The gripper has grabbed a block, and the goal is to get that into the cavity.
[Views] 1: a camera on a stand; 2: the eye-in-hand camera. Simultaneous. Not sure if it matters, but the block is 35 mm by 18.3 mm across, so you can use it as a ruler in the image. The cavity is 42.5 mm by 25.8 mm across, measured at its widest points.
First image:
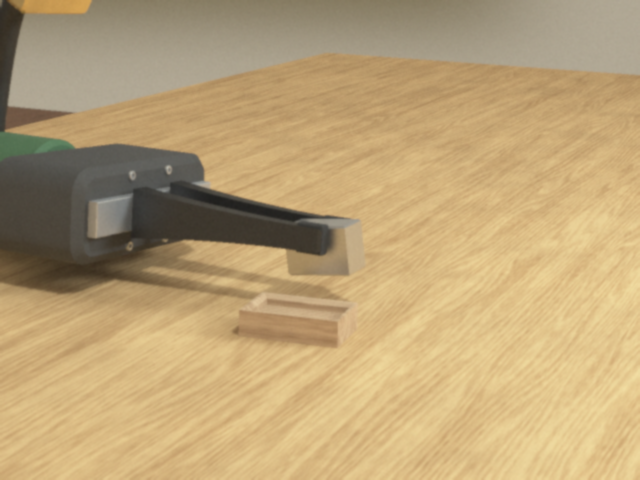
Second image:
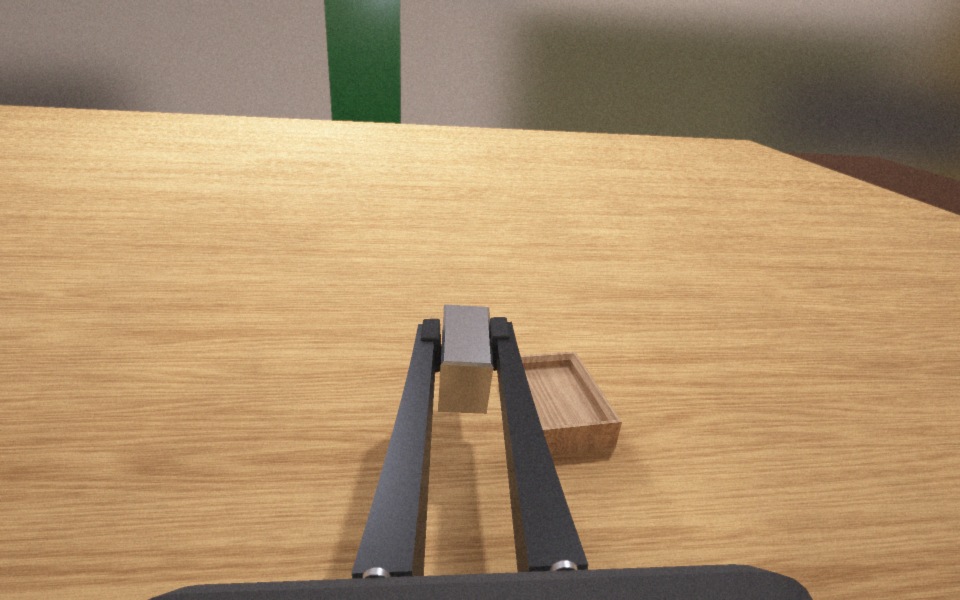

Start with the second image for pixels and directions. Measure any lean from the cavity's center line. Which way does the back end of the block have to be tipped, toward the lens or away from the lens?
Away from the lens

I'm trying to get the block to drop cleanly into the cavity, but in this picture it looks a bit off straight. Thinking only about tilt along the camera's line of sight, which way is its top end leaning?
Toward the camera

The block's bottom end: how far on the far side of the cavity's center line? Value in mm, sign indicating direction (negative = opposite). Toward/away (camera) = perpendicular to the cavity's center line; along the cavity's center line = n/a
-14

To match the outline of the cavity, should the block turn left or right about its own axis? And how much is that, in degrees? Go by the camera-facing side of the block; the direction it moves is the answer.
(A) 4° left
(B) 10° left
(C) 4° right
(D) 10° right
D

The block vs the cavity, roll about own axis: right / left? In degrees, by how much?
10° left

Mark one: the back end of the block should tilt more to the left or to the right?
left

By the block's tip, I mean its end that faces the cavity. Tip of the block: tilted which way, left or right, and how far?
3° to the left

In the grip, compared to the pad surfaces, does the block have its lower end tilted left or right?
Left
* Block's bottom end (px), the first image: (327, 271)
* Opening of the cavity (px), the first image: (299, 306)
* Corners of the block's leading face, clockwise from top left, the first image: (291, 275), (306, 267), (363, 268), (348, 276)
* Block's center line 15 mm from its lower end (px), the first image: (324, 243)
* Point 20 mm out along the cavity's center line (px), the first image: (300, 266)
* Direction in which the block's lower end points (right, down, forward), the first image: [0.10, 0.98, 0.19]
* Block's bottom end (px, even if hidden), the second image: (462, 381)
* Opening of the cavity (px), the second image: (560, 386)
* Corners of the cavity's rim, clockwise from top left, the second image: (517, 359), (571, 356), (610, 416), (548, 422)
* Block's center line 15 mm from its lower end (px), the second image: (465, 353)
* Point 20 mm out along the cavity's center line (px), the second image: (567, 346)
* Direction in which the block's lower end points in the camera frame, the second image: [-0.09, 0.81, 0.58]
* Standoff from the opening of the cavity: 6 mm
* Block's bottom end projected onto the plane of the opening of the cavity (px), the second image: (461, 394)
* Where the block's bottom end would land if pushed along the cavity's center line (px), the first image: (326, 284)
